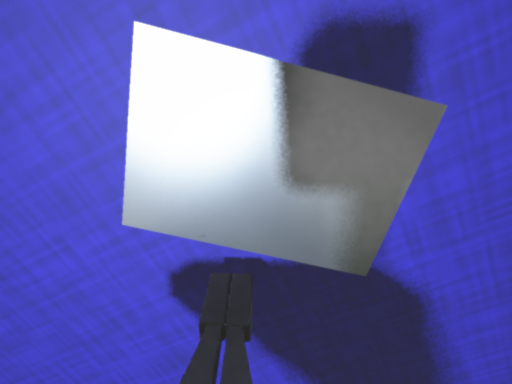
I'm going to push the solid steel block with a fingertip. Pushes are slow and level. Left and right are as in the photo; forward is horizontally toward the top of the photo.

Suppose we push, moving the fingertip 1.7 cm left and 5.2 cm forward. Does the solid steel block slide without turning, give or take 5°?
No

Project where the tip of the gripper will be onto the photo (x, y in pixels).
(178, 161)

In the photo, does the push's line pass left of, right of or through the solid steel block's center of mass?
Left of it
